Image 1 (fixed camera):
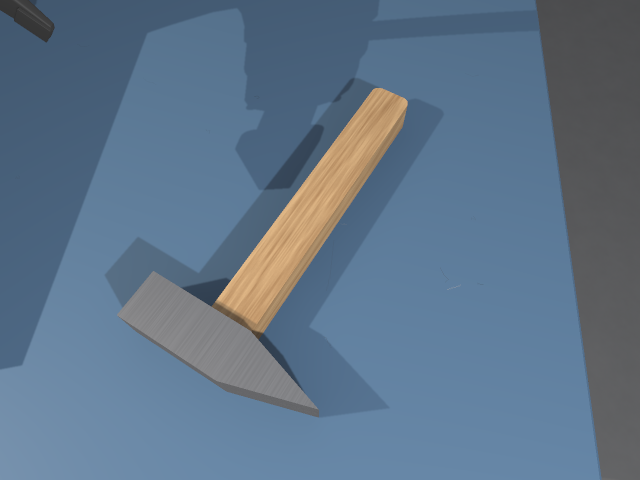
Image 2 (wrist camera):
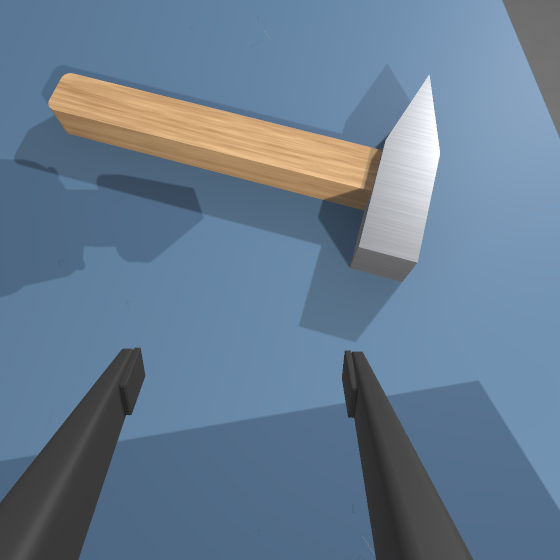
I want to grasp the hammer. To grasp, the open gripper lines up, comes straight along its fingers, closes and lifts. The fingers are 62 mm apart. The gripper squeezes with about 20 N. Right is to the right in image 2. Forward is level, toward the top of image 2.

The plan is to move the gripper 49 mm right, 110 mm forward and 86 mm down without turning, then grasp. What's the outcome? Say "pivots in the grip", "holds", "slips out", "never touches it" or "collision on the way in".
collision on the way in
